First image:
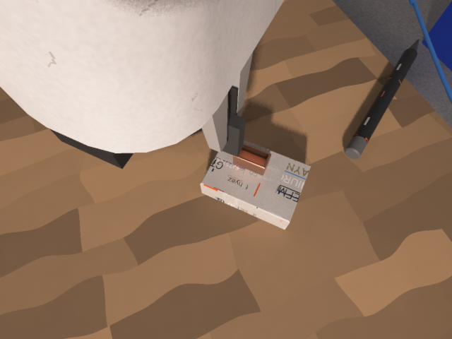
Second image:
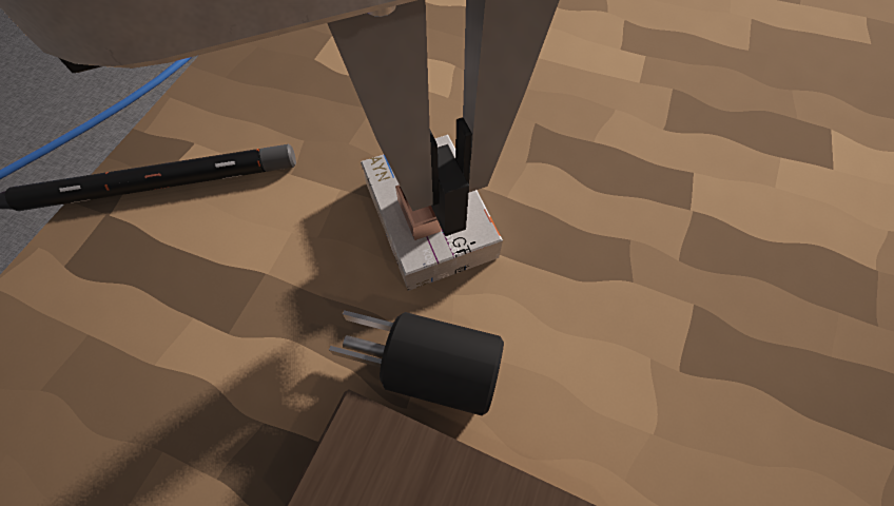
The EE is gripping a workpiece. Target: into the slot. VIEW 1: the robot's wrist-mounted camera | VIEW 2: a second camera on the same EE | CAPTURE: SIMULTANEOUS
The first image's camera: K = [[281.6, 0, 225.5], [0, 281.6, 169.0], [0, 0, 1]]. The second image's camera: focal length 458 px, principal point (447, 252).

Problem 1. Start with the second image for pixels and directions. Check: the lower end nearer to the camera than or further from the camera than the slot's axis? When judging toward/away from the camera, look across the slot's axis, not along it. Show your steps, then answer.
The second image: lower end at (446, 213), slot at (417, 201)
The first image: lower end at (226, 146), slot at (252, 154)
Let g be the gap along the axis, d the offset away from the second image's camera, and s the offset to the right in the second image
s ≈ 10.2 mm
In the second image it looks -5.3 mm out along the axis: 0.55 g + 0.83 d - 0.04 s = -5.3
In the first image it looks 2.2 mm out along the axis: 0.51 g - 0.47 d - 0.72 s = 2.2
Solving: g = 8.2 mm, d = -11.4 mm
So: Nearer
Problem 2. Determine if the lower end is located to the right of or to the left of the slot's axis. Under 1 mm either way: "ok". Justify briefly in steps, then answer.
Lower end at (446, 213), slot at (417, 201)
Gap along the axis ≈ 8.4 mm
Pushed straight in, it lands at (446, 226)
Its miss has a component of 27.4 px to the right
Scale that way ≈ 2.68 px/mm
Offset = 27.4 / 2.68 = 10.2 mm
So: Right
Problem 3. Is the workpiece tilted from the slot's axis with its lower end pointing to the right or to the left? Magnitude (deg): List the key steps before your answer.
Lower end at (446, 213)
20 mm back along its center line: (446, 180)
If it were straight, that would be at (446, 180)
The difference has a component of 0.0 px to the right
At about 3.2 px/mm, that's 0.0 / 3.2 = 0.0 mm
Its top leans asin(0.0 / 20) = 0° that way
So: 0 deg
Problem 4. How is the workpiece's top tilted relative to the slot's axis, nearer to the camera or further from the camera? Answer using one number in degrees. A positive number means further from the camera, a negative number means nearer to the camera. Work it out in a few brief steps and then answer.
Lower end at (446, 213)
20 mm back along its center line: (446, 180)
If it were straight, that would be at (446, 180)
The difference has a component of 0.0 px further from the camera
At about 2.62 px/mm, that's 0.0 / 2.62 = 0.0 mm
Its top leans asin(0.0 / 20) = 0° that way
So: 0
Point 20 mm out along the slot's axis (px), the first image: (255, 135)
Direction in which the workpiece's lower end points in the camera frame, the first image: [0.00, 0.45, 0.89]
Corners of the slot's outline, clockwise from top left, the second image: (399, 186), (420, 180), (436, 216), (415, 223)
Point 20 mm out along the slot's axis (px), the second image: (414, 168)
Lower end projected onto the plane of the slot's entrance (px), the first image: (226, 153)
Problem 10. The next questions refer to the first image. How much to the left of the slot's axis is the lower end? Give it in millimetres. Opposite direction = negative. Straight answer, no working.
+15.4
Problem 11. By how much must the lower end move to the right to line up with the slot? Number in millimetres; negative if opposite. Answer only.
+15.4
